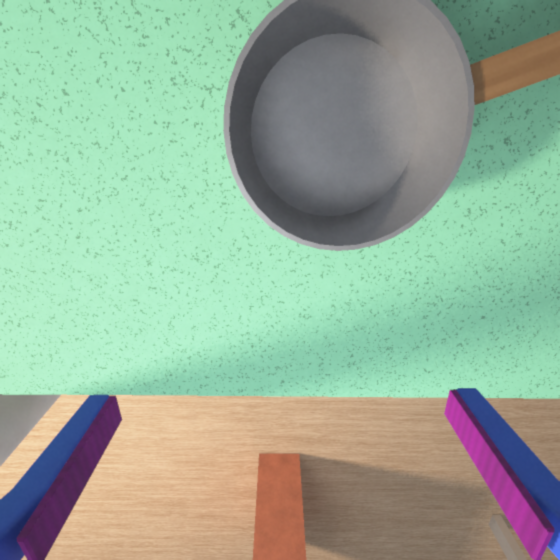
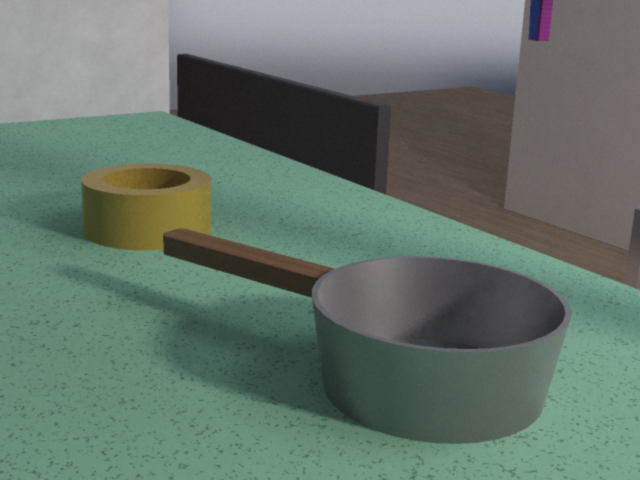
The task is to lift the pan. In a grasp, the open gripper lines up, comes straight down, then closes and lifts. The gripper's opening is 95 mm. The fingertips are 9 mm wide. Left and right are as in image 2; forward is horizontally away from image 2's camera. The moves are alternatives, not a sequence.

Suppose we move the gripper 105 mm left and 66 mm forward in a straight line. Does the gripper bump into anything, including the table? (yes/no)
no

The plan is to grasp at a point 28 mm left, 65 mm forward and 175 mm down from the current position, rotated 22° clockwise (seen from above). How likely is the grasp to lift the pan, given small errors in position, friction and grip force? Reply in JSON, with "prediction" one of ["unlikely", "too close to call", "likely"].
{"prediction": "unlikely"}

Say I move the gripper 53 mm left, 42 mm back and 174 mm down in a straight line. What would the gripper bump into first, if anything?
Nothing
